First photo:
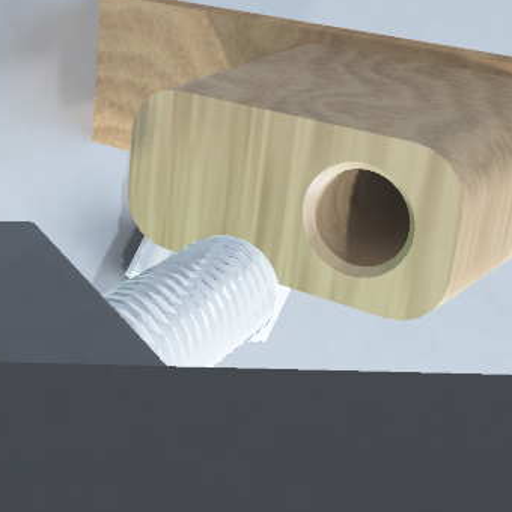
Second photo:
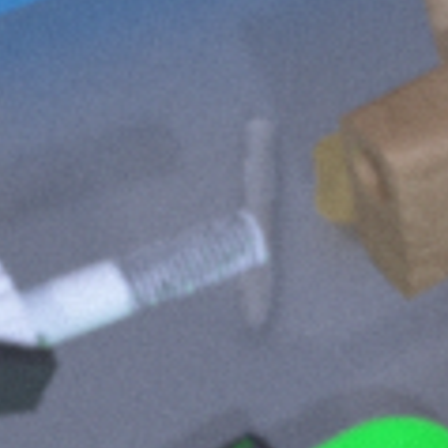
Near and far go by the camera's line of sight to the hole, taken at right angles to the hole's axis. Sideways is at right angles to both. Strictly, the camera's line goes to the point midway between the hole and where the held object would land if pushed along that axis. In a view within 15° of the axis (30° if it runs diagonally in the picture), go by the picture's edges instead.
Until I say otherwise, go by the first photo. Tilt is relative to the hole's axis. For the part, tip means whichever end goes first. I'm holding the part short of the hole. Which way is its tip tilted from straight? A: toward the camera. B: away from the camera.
B
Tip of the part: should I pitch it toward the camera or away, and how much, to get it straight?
Toward, 8°
